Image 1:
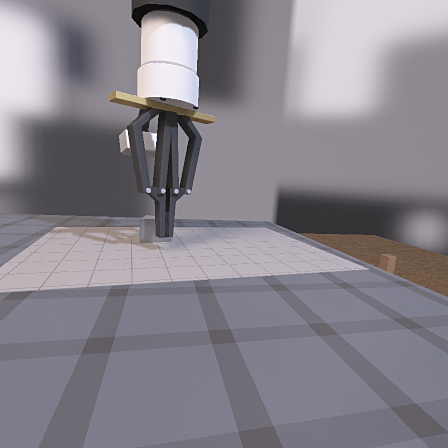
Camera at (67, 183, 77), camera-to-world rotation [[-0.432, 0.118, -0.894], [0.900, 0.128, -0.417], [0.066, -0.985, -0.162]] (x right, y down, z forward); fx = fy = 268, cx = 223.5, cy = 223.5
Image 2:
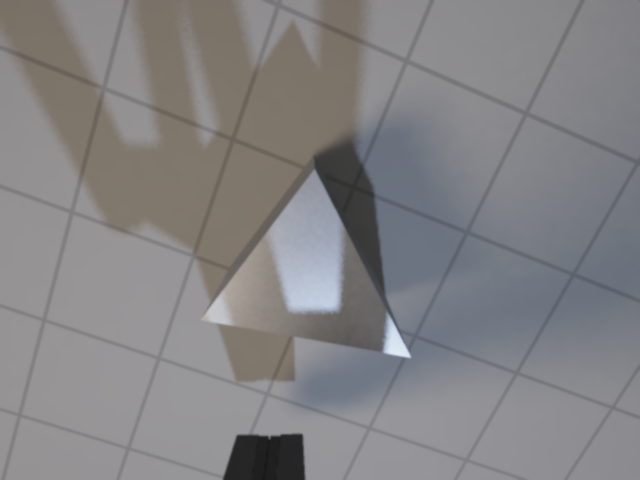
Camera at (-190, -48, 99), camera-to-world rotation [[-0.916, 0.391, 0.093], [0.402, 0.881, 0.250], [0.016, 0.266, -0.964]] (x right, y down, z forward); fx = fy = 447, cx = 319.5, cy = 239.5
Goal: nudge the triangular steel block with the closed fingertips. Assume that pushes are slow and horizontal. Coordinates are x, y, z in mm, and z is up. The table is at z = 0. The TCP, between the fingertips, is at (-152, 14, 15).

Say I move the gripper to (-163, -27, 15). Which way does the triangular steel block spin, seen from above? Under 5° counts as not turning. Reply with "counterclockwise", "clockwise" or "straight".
clockwise

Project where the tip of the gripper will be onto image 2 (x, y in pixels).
(230, 274)

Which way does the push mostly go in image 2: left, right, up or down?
up

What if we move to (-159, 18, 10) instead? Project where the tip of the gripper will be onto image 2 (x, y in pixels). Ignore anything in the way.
(308, 440)

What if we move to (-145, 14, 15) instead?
(242, 464)

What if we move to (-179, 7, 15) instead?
(372, 384)

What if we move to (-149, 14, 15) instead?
(256, 459)
